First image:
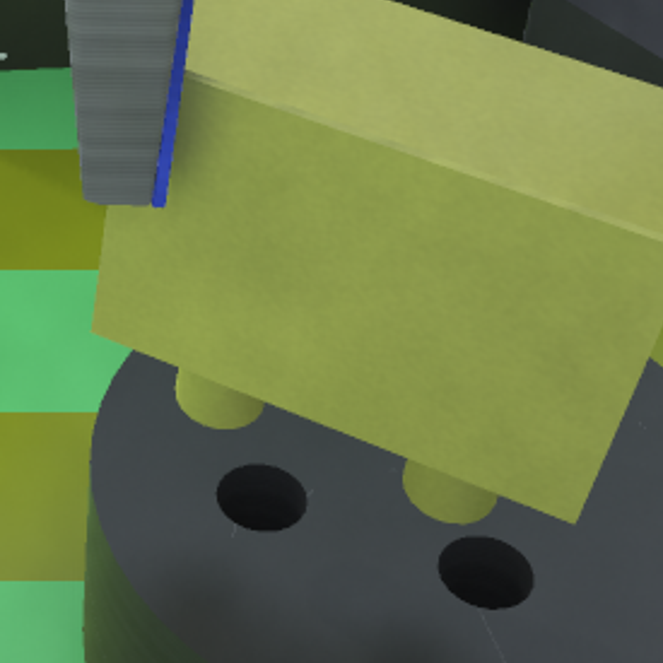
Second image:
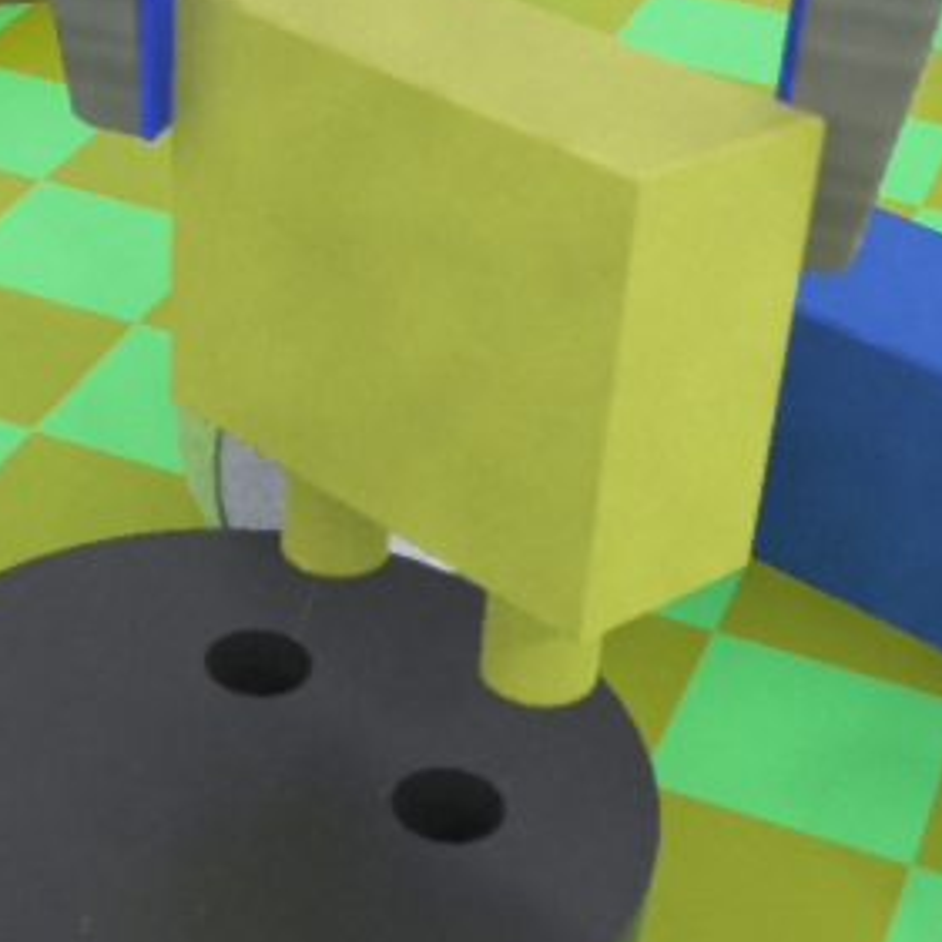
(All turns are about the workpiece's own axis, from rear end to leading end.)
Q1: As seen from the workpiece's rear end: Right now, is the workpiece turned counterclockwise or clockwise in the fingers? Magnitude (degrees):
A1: 28° clockwise

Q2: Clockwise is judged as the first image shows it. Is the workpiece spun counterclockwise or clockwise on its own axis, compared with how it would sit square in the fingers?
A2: clockwise

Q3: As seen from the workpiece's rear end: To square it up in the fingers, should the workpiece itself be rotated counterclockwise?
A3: yes

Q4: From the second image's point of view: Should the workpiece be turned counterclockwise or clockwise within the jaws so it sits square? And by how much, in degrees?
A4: 28° counterclockwise

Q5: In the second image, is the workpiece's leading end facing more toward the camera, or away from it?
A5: away
